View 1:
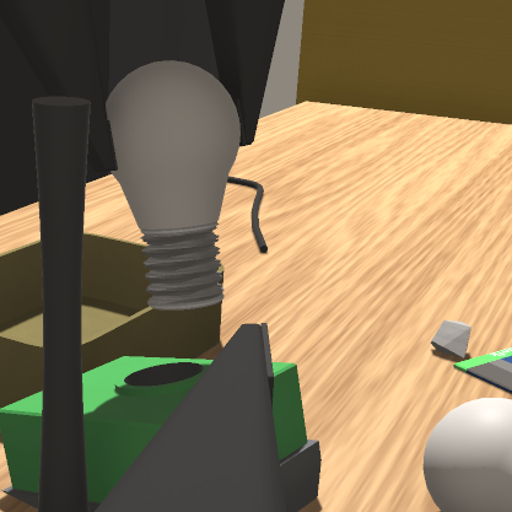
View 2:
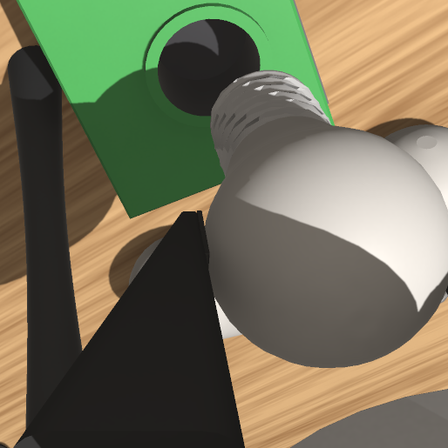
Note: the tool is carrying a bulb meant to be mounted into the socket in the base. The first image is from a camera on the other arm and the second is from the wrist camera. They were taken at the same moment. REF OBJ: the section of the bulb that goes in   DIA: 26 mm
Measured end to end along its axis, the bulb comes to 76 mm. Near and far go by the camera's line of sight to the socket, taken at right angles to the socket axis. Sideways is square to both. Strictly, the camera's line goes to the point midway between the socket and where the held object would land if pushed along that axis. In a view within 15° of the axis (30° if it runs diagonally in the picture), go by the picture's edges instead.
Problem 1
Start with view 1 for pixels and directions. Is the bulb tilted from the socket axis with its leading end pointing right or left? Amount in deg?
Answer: 4° left

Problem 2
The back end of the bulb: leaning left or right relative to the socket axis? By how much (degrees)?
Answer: 4° right

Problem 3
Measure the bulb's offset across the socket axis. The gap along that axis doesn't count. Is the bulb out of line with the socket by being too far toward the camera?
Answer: No

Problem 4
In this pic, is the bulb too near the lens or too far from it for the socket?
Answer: Too far

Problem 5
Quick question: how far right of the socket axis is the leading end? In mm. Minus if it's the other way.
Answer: 11

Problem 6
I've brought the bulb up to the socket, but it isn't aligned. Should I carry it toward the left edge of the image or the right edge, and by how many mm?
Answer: The left edge, 11 mm
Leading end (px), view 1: (186, 302)
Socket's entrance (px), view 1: (163, 373)
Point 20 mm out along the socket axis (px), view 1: (153, 315)
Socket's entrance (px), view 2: (208, 69)
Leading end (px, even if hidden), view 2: (261, 117)
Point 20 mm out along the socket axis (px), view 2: (217, 99)
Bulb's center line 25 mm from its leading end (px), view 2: (286, 168)
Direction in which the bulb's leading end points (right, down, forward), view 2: [-0.06, -0.56, 0.83]
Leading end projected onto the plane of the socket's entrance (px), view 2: (248, 82)
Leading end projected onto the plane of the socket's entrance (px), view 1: (197, 367)
